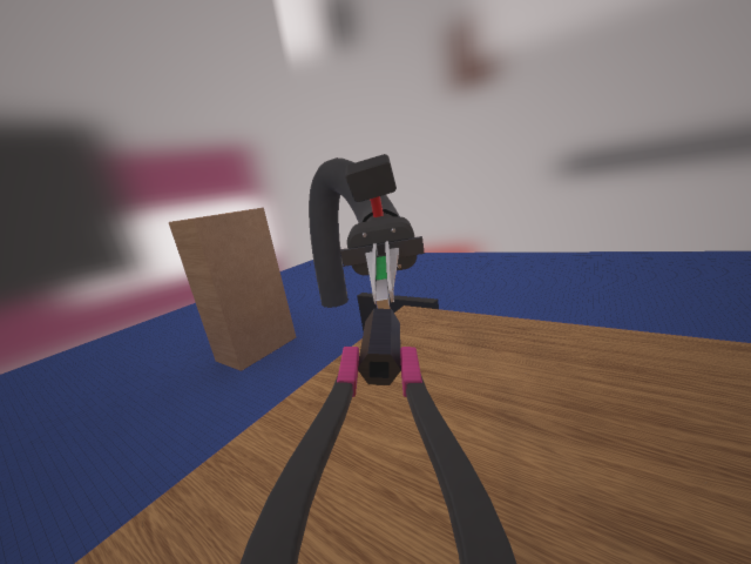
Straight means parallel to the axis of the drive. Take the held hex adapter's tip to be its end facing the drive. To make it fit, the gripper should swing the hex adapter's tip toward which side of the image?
Left

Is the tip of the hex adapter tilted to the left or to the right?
The tip is tilted to the right.

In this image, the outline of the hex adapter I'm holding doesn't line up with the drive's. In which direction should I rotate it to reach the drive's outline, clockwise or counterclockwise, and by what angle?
Counterclockwise, 10°.

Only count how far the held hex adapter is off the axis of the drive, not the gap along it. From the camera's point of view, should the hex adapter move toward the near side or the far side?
Toward the far side.

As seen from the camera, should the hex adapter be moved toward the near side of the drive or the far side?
far
